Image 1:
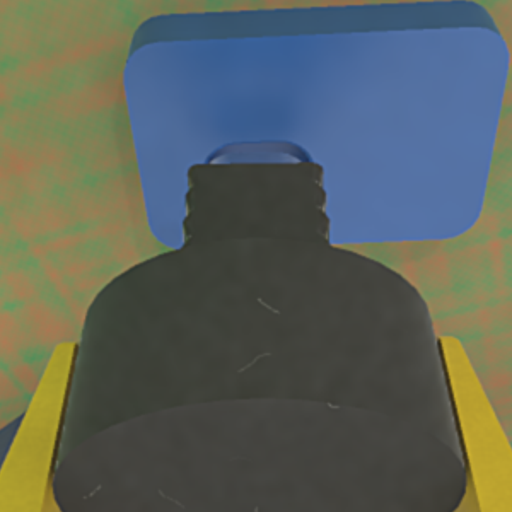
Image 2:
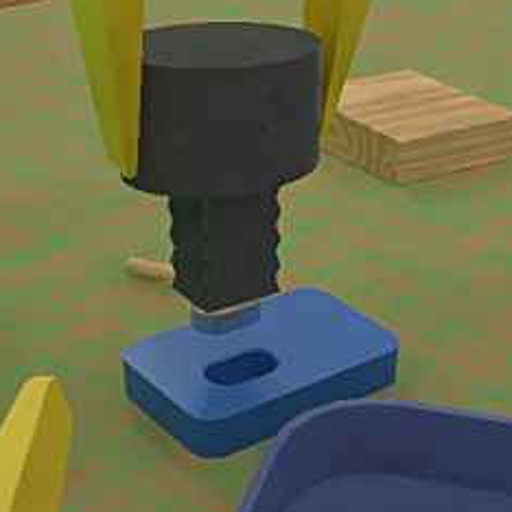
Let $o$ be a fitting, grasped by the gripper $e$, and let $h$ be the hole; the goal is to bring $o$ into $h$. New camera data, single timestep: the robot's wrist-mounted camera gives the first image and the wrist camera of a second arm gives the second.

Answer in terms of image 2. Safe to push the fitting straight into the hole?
Not yet. Twist the fitting 2 deg anticlockwise, as seen from its tail end. Move the fitting 3.5 mm to the right and 4.4 mm toward the viewer. Then guide it straight in.
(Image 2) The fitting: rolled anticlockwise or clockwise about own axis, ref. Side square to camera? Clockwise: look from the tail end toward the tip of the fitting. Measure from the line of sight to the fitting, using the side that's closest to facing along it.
Anticlockwise
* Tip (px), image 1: (255, 180)
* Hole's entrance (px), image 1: (258, 174)
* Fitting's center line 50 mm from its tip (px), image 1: (258, 387)
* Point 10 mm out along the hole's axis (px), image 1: (259, 204)
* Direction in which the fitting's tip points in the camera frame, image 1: [-0.01, -0.73, 0.69]
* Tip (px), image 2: (226, 319)
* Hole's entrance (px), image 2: (241, 366)
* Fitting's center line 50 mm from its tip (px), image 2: (222, 123)
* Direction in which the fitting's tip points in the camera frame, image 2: [-0.08, 0.81, 0.58]
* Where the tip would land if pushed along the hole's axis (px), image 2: (227, 357)
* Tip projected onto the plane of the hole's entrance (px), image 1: (255, 148)
